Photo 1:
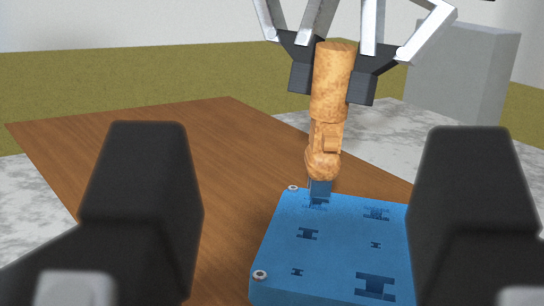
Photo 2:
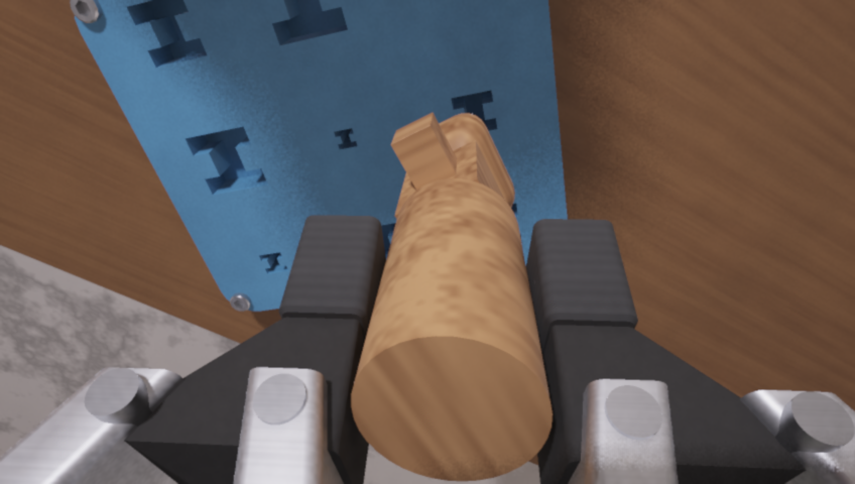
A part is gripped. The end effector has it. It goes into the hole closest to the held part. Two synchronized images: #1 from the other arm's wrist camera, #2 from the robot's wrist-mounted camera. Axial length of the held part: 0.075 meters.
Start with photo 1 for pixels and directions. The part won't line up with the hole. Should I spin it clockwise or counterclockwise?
Spin it 15° clockwise.
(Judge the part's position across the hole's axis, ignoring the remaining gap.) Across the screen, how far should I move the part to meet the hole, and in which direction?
2.9 mm to the left
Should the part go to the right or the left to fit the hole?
It should go to the left.
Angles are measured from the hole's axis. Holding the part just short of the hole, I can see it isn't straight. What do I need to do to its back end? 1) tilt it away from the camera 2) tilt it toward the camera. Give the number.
1
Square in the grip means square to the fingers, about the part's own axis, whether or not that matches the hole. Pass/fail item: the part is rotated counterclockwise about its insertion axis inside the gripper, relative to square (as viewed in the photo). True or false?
True
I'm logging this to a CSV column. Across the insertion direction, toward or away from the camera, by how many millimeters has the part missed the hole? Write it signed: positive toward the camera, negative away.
2.7
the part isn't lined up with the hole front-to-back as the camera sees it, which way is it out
forward, toward the camera
